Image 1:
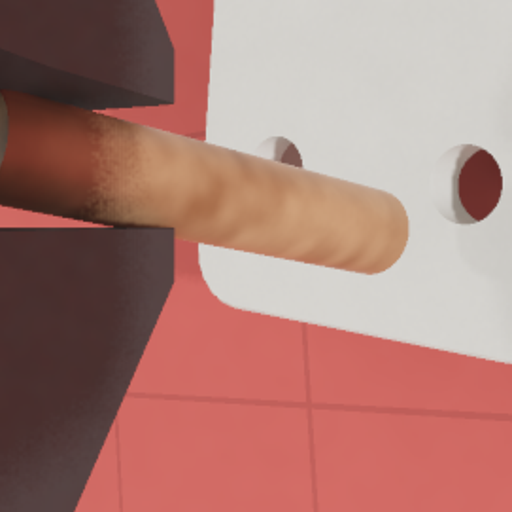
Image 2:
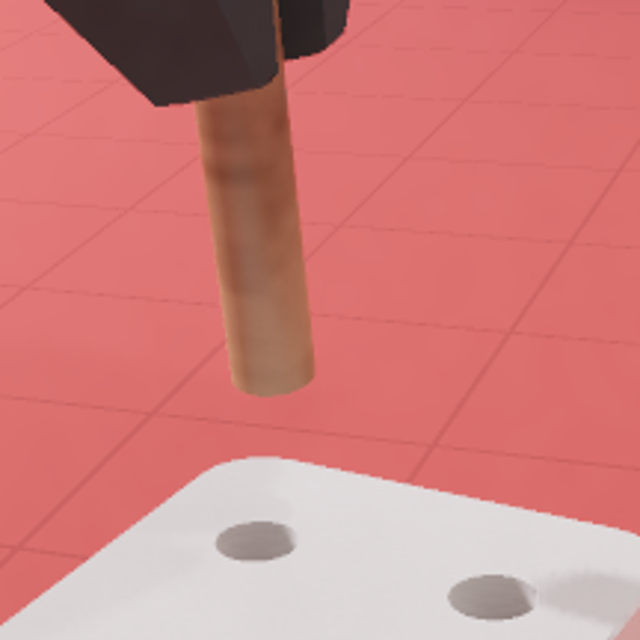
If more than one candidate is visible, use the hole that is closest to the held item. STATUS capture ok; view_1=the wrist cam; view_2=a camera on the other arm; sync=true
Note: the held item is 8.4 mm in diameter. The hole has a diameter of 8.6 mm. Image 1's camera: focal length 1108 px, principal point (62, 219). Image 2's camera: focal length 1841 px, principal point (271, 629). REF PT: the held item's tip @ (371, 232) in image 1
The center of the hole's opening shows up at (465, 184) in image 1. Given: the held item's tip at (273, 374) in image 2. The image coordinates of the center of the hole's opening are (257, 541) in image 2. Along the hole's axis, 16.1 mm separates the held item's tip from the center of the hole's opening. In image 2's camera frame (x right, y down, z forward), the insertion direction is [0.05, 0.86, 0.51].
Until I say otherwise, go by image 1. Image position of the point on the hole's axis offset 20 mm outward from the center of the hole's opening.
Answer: (350, 180)
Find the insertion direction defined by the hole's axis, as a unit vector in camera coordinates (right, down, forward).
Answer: [0.77, 0.00, 0.63]
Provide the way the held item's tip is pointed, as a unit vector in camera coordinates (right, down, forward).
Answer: [0.77, 0.14, 0.62]
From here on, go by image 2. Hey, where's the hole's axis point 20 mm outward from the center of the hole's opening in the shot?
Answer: (246, 355)
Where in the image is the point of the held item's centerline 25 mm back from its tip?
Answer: (244, 132)
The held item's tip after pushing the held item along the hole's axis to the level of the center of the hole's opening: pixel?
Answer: (281, 520)
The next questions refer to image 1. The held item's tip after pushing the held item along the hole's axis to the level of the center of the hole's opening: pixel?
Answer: (462, 230)
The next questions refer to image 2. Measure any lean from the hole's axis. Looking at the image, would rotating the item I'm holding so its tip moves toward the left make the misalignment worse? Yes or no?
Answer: No
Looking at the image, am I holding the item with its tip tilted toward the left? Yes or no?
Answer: No
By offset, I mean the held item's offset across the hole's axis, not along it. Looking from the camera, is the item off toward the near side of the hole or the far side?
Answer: Far side
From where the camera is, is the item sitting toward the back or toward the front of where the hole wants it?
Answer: back
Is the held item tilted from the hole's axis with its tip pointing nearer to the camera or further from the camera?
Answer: Further
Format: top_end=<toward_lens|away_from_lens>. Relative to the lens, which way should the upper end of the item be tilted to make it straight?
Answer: top_end=away_from_lens
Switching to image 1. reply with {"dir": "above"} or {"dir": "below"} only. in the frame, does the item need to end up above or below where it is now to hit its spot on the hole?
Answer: {"dir": "above"}
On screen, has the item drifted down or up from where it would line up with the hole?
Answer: Down
